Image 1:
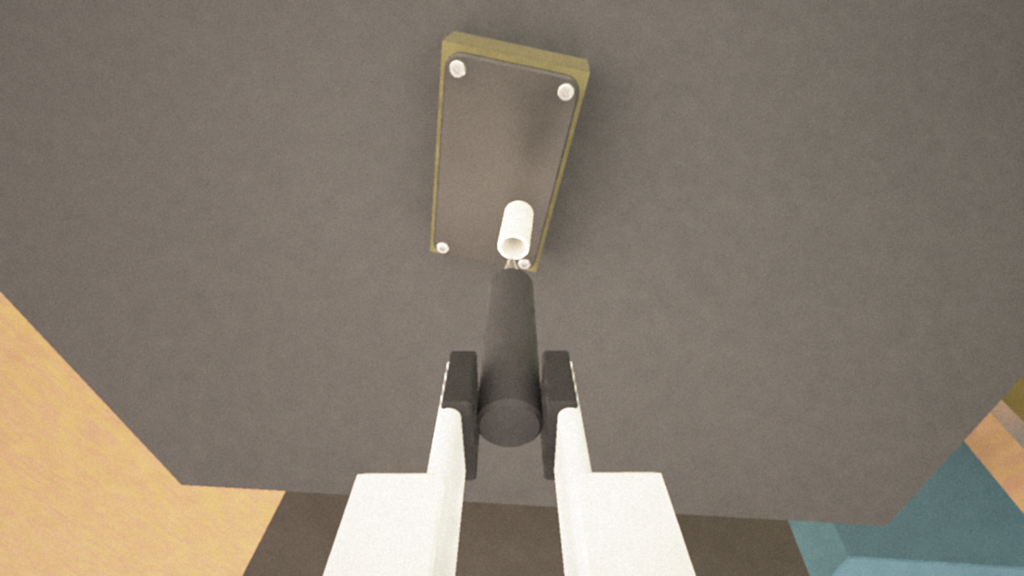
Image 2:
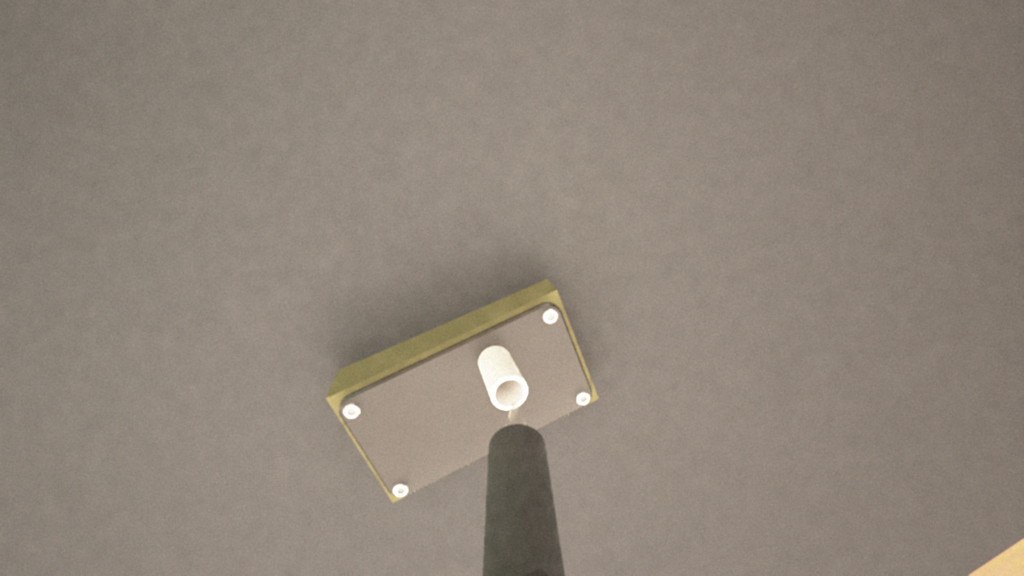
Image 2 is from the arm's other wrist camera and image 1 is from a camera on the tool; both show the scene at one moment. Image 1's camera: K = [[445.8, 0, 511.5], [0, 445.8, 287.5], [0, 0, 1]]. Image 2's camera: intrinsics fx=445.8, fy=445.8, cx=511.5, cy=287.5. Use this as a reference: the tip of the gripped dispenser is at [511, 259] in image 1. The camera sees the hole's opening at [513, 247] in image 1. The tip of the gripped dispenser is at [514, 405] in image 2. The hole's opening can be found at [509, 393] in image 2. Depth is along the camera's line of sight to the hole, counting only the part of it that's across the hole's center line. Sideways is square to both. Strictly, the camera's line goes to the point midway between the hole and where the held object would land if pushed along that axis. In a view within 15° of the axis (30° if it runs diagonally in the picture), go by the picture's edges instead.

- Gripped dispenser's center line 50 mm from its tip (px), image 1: [510, 329]
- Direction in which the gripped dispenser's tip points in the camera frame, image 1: [0.00, -0.51, 0.86]
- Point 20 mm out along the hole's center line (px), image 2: [523, 423]
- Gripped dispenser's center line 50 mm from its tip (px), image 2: [520, 520]
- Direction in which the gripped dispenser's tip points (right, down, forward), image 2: [-0.02, -0.28, 0.96]
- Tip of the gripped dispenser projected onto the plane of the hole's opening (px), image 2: [509, 393]
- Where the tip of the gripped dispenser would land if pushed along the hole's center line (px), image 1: [513, 247]

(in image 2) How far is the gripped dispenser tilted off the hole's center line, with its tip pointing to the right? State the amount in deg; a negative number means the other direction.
+11

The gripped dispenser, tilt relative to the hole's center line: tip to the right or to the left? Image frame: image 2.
Right
